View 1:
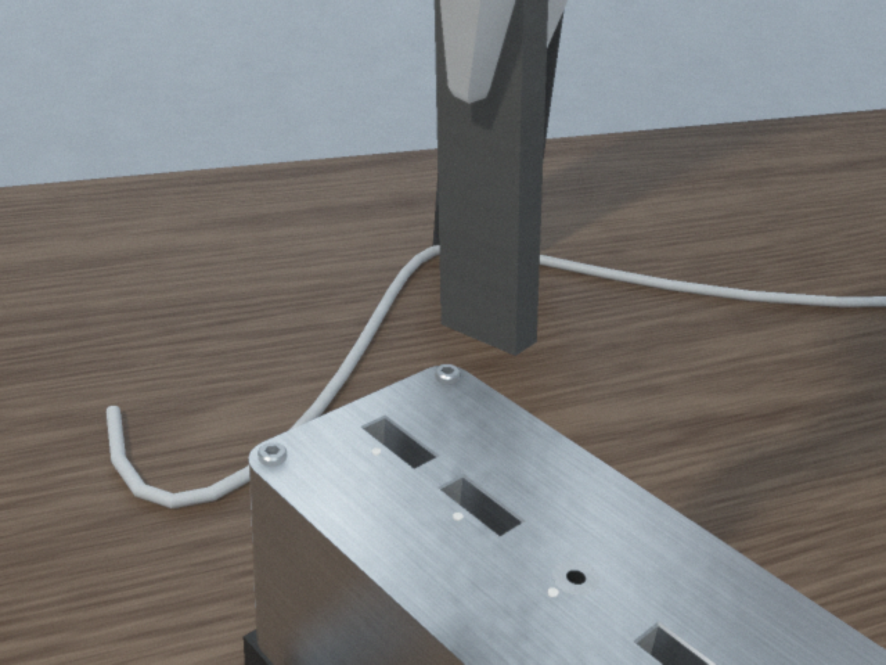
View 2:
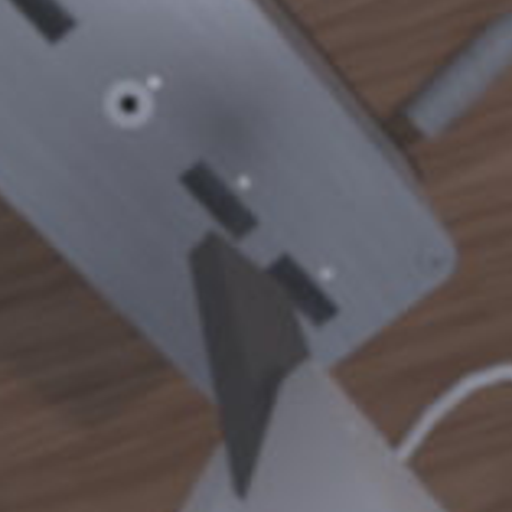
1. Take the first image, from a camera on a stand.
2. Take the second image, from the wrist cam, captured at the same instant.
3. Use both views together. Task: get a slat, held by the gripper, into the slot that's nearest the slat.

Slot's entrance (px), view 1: x=480, y=504
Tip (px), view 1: x=488, y=333
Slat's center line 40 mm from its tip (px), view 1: x=489, y=122
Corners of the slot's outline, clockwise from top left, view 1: x=440, y=487, x=462, y=475, x=522, y=520, x=500, y=534
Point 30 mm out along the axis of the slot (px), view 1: x=494, y=386
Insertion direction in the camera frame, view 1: [-0.07, 0.85, 0.53]
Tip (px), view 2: x=238, y=272
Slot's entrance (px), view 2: x=219, y=202
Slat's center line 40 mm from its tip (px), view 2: x=271, y=388
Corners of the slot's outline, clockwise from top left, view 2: x=177, y=180, x=201, y=159, x=260, y=224, x=236, y=243
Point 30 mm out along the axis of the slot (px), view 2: x=221, y=256
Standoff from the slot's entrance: 43.1 mm
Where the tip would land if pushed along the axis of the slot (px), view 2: x=232, y=191
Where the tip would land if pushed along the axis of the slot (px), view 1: x=468, y=510

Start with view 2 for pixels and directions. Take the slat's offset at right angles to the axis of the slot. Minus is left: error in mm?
2.7 mm

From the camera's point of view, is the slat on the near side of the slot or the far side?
The near side.

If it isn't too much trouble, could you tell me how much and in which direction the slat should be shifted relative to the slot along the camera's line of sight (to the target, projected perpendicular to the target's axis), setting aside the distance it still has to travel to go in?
2.1 mm away from the camera

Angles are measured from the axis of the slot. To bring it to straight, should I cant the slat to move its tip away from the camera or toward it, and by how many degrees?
Tip away from the camera, 2.2°

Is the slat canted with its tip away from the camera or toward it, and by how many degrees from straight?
Tip toward the camera, 2.2°

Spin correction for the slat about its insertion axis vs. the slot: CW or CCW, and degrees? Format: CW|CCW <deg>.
CW 6.3

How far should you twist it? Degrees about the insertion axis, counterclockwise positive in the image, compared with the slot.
-6.3

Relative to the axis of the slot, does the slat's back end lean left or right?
Right

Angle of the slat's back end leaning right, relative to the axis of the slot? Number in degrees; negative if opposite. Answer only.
4.8
